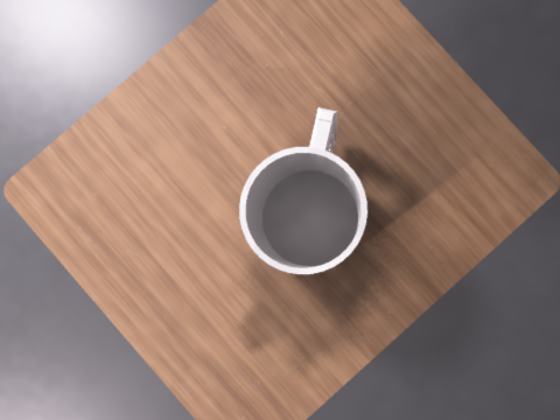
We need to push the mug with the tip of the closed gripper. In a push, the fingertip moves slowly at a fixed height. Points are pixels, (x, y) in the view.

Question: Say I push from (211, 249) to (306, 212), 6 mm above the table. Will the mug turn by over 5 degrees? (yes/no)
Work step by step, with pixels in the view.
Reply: In the view, it goes mostly right.
The center of mass is at (309, 206). Projected to the push's height, it's at (312, 209).
The push's line passes through the center of mass.
Pushing right, through the center of mass, slides it with almost no turn.
Answer: no
